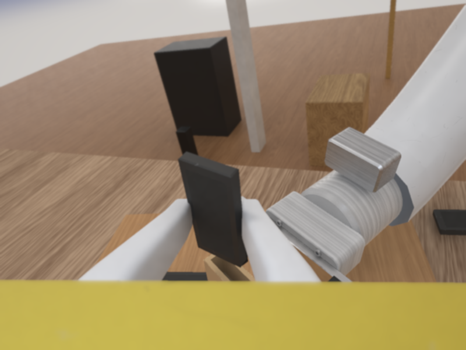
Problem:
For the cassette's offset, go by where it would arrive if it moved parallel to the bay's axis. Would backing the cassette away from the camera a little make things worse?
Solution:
Yes
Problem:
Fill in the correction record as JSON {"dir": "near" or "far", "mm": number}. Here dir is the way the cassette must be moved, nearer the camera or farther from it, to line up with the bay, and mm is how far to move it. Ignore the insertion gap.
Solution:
{"dir": "near", "mm": 2.9}
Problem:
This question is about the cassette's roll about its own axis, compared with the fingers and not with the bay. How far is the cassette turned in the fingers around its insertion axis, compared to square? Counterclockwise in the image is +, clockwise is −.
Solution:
-31.0°
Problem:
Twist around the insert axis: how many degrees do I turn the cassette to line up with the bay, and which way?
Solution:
19.1°, clockwise
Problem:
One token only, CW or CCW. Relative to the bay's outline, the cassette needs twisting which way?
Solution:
CW
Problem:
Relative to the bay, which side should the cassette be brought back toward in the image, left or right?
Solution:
Right
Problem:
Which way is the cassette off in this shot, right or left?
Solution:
It's off to the left.
